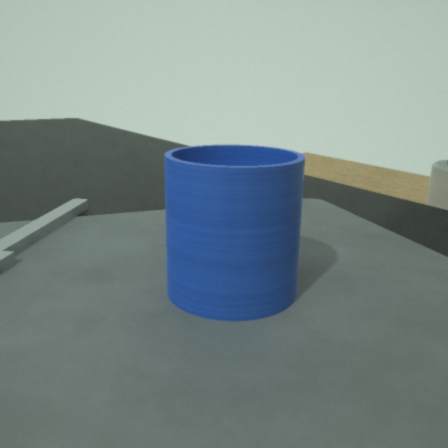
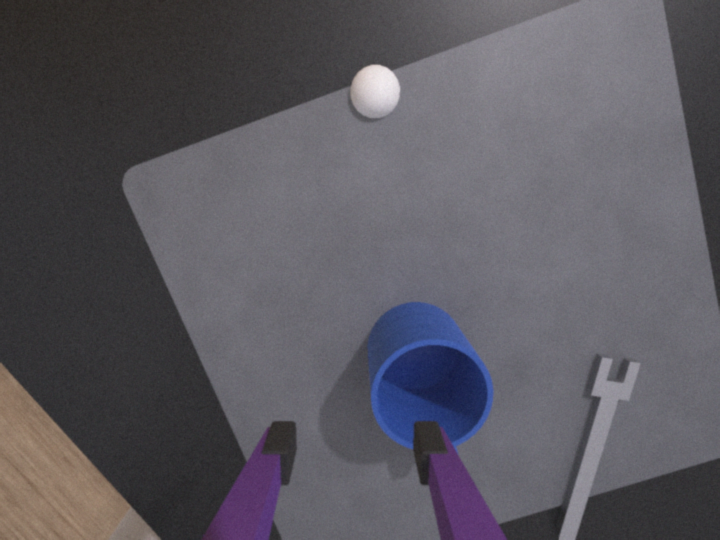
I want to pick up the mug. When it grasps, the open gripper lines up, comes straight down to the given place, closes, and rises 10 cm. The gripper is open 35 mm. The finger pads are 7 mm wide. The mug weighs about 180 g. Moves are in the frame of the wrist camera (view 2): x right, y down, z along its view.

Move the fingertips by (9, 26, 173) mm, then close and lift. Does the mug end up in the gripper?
Yes
